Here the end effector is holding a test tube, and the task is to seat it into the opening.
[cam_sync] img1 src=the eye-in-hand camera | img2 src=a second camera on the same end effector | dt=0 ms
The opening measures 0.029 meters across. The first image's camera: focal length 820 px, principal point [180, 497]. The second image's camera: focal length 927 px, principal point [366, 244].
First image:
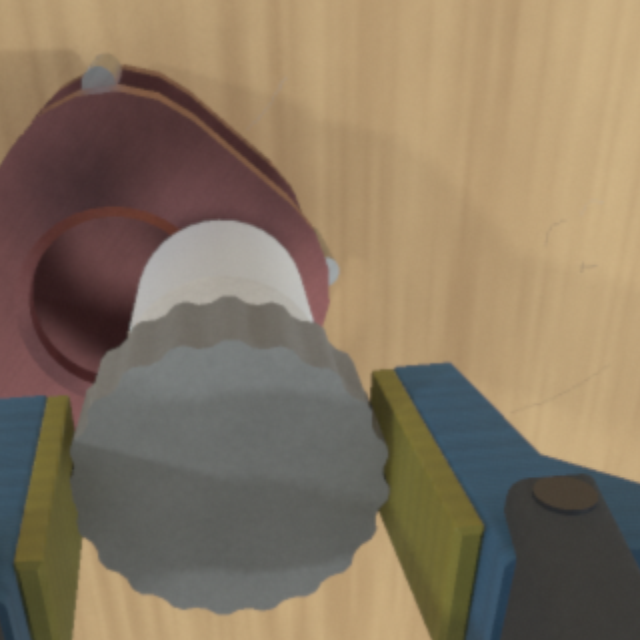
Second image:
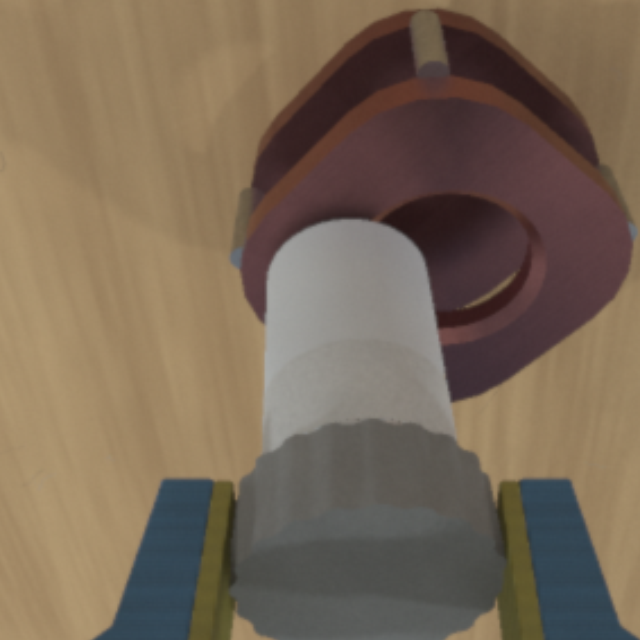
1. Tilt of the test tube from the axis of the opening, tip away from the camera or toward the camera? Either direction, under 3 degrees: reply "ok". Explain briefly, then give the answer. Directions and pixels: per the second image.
Tip at [347, 279]
50 mm back along its center line: [366, 544]
If it were straight, that would be at [350, 541]
The difference has a component of 5.2 px away from the camera
At about 4.87 px/mm, that's 5.2 / 4.87 = 1.1 mm
Its rear end leans asin(1.1 / 50) = 1° that way, so its tip points toward the camera
=> ok

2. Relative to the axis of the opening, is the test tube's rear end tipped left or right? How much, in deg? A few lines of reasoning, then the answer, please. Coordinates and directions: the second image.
Tip at [347, 279]
50 mm back along its center line: [366, 544]
If it were straight, that would be at [350, 541]
The difference has a component of 15.9 px right
At about 8.15 px/mm, that's 15.9 / 8.15 = 2.0 mm
Its rear end leans asin(2.0 / 50) = 2° that way, so its tip points left
=> 2 degrees right

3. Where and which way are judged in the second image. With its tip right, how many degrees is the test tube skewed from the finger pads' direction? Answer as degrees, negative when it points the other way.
-4
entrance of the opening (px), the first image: [117, 312]
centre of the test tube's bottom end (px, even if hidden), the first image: [219, 303]
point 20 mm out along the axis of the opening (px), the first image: [110, 364]
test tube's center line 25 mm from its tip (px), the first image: [222, 367]
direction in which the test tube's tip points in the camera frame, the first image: [0.03, -0.54, 0.84]
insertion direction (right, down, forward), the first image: [-0.01, -0.56, 0.83]
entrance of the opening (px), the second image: [446, 272]
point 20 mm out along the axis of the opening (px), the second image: [458, 358]
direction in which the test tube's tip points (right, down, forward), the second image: [-0.06, -0.62, 0.78]
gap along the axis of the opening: 0.7 mm
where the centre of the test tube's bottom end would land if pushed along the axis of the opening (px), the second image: [347, 276]
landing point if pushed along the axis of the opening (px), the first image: [219, 301]
